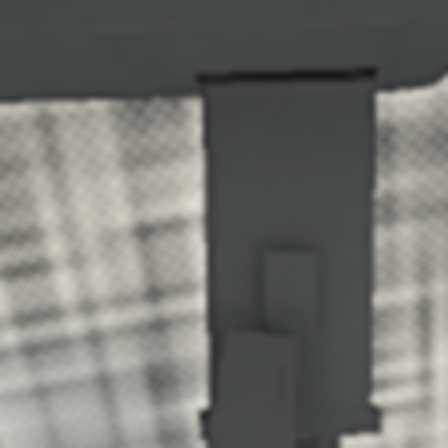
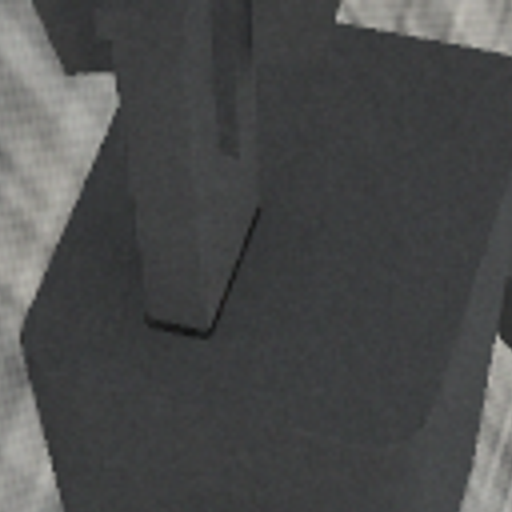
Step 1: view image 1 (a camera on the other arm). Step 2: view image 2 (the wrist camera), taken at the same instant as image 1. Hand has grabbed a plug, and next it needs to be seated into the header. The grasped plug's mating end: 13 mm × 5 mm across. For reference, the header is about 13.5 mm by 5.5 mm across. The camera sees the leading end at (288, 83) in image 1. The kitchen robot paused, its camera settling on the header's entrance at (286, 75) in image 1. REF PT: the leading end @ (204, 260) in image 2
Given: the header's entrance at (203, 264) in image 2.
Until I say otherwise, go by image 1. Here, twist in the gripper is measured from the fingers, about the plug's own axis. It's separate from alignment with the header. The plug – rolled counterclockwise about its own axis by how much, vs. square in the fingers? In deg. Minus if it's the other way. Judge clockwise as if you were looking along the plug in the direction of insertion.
-20
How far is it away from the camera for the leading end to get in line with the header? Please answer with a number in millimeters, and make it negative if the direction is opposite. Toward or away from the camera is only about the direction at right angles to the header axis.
0.1
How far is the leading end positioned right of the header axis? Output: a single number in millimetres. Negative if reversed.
0.1
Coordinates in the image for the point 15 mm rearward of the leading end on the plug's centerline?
(288, 294)
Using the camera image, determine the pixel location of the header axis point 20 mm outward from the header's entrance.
(286, 353)
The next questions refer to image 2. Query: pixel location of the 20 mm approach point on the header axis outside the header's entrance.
(183, 22)
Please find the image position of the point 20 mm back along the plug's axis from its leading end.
(183, 16)
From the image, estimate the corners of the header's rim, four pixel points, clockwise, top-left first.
(196, 189), (264, 204), (210, 341), (141, 326)
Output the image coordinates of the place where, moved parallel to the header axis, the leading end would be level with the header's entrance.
(204, 265)
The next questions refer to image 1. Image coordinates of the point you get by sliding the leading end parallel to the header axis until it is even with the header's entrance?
(288, 75)
